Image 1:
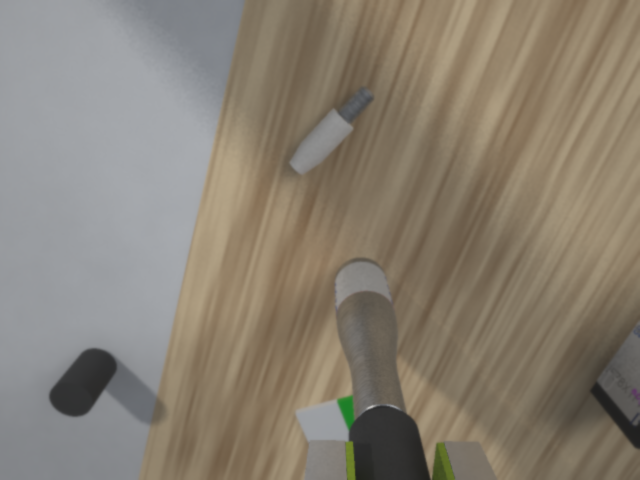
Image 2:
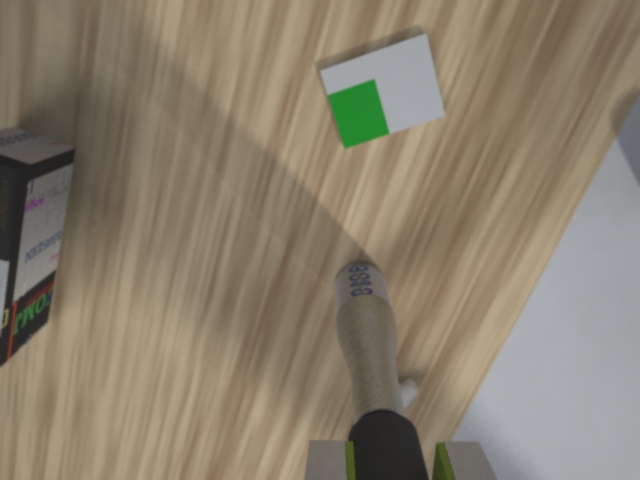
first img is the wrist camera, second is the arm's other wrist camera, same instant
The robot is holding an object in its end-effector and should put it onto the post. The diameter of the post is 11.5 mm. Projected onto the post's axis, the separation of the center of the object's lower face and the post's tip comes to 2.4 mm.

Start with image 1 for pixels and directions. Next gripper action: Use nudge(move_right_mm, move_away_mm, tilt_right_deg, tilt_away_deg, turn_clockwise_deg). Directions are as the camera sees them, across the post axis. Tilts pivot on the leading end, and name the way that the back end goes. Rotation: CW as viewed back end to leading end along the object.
nudge(0.0, 0.0, 0, 0, 0)
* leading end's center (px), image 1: (383, 434)
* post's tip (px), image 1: (382, 426)
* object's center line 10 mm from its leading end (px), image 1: (389, 475)
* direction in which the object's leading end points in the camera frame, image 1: [0.00, -0.37, 0.93]
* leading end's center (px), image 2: (382, 438)
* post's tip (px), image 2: (381, 430)
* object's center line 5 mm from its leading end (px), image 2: (385, 458)
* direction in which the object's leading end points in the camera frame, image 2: [0.00, -0.37, 0.93]
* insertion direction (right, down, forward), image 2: [0.00, -0.37, 0.93]
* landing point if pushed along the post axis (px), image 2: (381, 430)
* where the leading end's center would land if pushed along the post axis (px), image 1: (382, 426)
